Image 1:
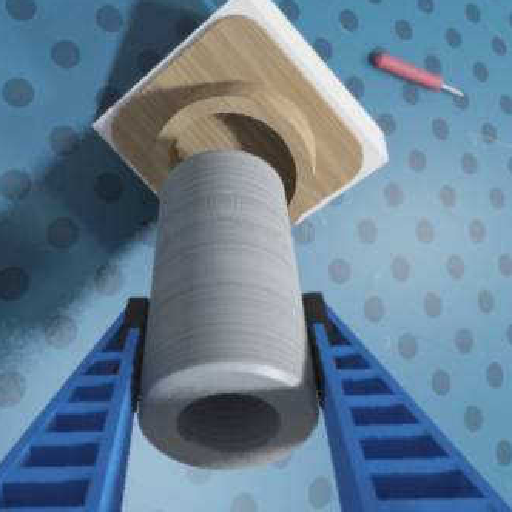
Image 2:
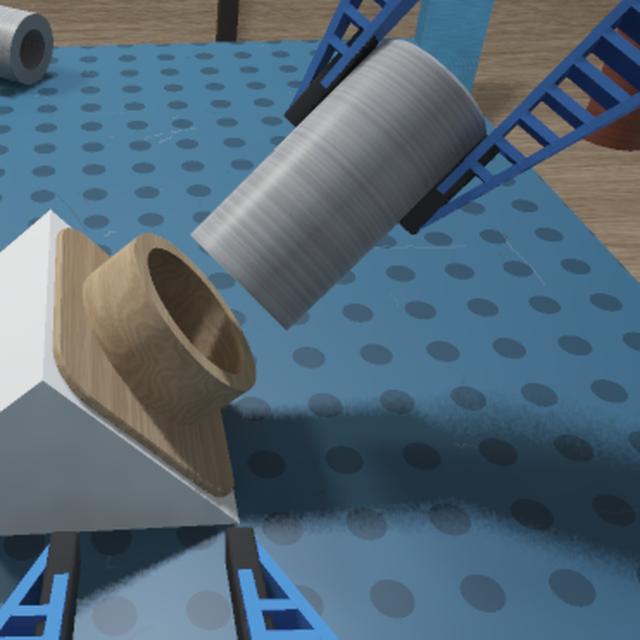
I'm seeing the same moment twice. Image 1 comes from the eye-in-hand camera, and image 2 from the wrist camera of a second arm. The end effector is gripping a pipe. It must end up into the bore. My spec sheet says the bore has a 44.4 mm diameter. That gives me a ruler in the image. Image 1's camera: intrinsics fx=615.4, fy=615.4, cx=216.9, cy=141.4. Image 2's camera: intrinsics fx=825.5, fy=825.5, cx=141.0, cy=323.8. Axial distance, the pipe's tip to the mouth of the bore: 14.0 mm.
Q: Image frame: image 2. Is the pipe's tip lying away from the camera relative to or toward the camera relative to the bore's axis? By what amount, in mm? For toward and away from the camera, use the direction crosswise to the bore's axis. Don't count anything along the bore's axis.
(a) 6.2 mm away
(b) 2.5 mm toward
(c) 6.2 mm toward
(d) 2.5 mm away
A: d

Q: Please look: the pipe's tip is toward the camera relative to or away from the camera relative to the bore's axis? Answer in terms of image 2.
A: Away

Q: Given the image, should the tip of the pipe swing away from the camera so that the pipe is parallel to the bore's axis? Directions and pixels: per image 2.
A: Yes

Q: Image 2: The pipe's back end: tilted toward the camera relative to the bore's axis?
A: No

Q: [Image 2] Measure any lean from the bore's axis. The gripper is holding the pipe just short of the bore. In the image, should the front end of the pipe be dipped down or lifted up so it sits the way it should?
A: up
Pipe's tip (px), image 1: (222, 200)
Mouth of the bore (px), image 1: (230, 175)
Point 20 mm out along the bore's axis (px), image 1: (219, 201)
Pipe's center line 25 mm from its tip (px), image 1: (224, 255)
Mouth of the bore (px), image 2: (197, 309)
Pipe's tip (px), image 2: (238, 282)
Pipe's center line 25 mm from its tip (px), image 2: (301, 220)
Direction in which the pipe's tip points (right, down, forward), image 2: [-0.70, 0.70, 0.12]
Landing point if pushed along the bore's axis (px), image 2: (201, 309)
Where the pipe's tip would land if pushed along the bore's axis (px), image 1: (230, 182)

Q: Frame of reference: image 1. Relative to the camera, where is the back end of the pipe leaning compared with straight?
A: Away from the camera

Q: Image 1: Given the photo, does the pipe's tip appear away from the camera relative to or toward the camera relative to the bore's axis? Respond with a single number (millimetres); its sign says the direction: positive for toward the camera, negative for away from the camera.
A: -2.4

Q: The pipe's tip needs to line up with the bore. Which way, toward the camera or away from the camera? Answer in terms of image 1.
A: Toward
